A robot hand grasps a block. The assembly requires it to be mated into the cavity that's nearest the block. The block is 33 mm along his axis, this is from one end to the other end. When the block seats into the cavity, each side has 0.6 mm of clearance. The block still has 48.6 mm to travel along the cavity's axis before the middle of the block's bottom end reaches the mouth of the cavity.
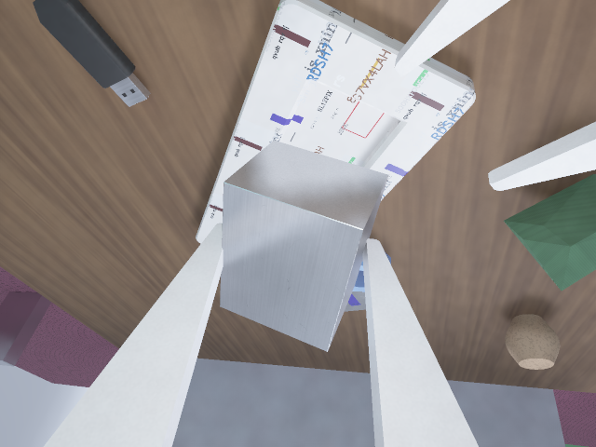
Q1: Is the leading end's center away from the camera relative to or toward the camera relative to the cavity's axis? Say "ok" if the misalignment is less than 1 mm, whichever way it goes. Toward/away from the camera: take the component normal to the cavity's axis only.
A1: toward

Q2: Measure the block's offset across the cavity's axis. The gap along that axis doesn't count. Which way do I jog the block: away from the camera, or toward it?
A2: away
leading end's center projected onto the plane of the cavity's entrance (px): (331, 131)

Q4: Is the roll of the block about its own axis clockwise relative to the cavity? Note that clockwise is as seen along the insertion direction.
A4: no
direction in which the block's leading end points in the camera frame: [0.37, -0.51, 0.78]

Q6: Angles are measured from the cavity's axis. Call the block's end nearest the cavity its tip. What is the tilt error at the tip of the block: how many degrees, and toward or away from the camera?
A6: 17.9° away from the camera

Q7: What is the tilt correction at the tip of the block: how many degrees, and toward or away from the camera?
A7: 17.9° toward the camera

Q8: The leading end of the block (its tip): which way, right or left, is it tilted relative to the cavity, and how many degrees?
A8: Right, 14.3°

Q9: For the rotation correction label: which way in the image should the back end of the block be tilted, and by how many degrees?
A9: Right, 14.3°
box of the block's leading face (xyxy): [261, 139, 388, 286]
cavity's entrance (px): (329, 145)
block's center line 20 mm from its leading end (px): (296, 249)
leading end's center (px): (317, 218)
